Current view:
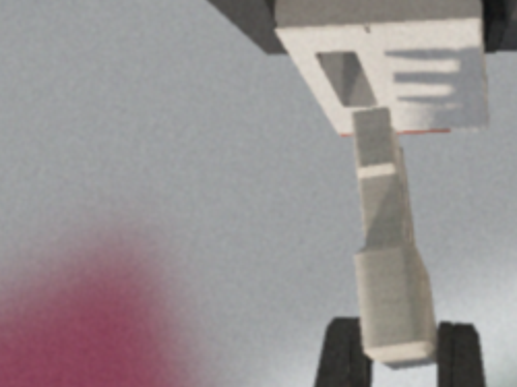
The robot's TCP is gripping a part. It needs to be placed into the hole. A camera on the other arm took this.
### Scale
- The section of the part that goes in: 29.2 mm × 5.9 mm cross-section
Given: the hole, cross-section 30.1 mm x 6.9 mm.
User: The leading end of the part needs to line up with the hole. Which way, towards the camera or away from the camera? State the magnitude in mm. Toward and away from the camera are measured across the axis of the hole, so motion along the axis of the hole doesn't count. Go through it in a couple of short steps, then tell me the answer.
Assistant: Leading end at (379,132), hole at (348,81)
Gap along the axis ≈ 9.9 mm
Pushed straight in, it lands at (378,74)
Its miss has a component of 6.8 px towards the camera
Scale that way ≈ 1.91 px/mm
Offset = 6.8 / 1.91 = 3.6 mm
Final answer: away, 3.6 mm
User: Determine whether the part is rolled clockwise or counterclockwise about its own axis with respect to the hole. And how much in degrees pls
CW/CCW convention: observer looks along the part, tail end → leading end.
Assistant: clockwise, 1°
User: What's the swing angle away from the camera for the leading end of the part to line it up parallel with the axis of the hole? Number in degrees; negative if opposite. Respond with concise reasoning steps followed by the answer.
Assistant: If it were straight, the part would be seen about 74° from end-on
It's seen about 73° from end-on
Its tail end leans 74 - 73 = 1° towards the camera, so its leading end points away from the camera
Final answer: -1
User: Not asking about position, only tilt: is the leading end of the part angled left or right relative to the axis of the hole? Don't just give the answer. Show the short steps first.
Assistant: Leading end at (379,132)
30 mm back along its center line: (402,326)
If it were straight, that would be at (379,329)
The difference has a component of 22.9 px right
At about 6.68 px/mm, that's 22.9 / 6.68 = 3.4 mm
Its tail end leans asin(3.4 / 30) = 7° that way, so its leading end points left
Final answer: left
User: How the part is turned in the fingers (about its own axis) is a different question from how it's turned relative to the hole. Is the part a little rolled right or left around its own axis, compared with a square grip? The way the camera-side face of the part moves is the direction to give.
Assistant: left
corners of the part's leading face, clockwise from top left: (350,111), (388,105), (403,151), (370,156)
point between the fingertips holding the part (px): (405,323)
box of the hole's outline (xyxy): [312, 50, 379, 108]
